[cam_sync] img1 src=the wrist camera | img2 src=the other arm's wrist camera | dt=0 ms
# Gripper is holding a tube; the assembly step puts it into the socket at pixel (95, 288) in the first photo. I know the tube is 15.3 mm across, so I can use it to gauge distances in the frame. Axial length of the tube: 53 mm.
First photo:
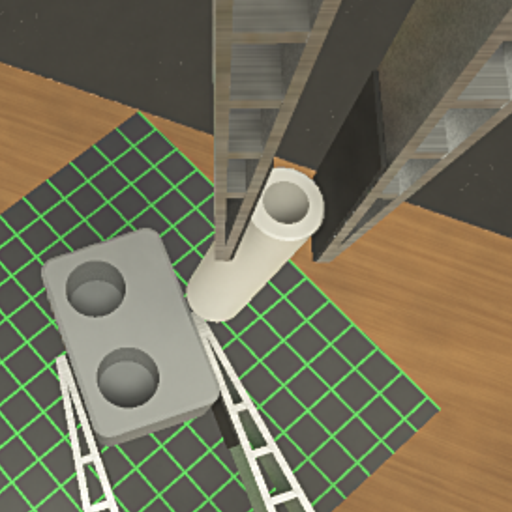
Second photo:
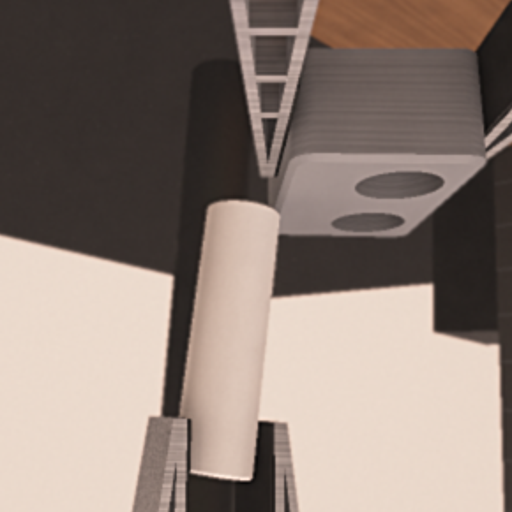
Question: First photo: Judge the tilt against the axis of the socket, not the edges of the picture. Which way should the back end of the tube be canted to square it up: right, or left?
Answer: It should be canted left.

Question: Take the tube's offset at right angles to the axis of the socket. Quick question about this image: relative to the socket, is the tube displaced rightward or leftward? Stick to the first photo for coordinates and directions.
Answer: It's displaced rightward.

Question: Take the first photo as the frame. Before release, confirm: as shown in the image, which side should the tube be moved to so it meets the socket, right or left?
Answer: Left

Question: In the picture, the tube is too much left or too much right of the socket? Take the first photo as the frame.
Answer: Too much right
